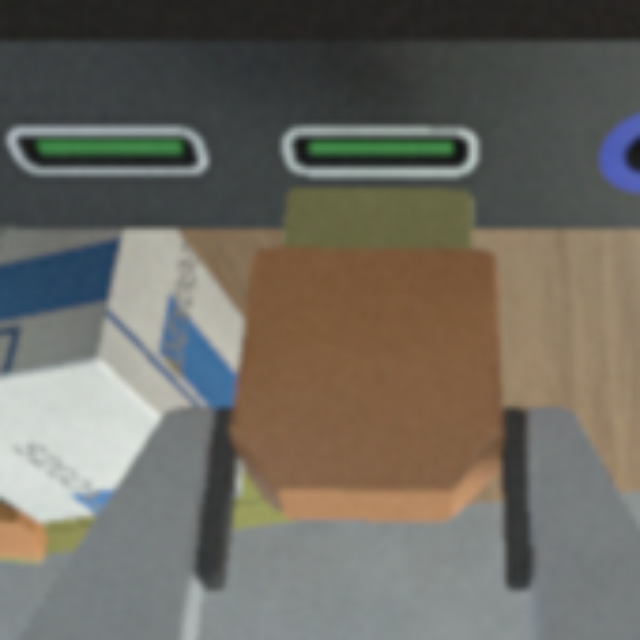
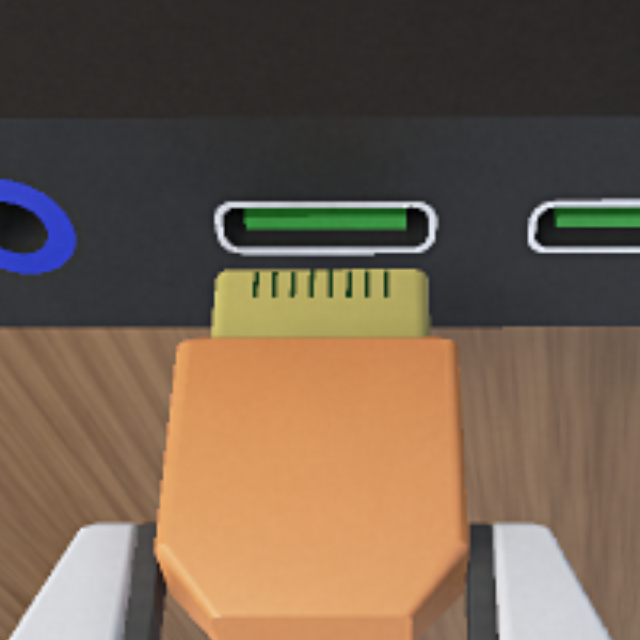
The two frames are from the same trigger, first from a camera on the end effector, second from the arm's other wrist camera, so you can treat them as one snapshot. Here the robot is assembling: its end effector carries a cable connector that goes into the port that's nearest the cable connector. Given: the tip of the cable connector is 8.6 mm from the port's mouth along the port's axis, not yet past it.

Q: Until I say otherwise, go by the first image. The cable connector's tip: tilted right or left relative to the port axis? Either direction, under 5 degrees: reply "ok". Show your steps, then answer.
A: Tip at (379, 203)
30 mm back along its center line: (370, 418)
If it were straight, that would be at (371, 418)
The difference has a component of 1.1 px left
At about 9.62 px/mm, that's 1.1 / 9.62 = 0.1 mm
Its tail end leans asin(0.1 / 30) = 0° that way
=> ok
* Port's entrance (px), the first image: (380, 151)
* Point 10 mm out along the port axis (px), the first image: (378, 212)
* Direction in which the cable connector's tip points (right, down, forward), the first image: [0.01, -0.89, 0.47]
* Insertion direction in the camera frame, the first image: [0.00, -0.89, 0.46]
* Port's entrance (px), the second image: (326, 227)
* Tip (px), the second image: (322, 287)
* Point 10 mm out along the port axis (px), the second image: (323, 297)
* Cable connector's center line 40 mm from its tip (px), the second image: (313, 631)
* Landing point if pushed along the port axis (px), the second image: (324, 227)
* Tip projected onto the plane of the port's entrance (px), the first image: (381, 152)
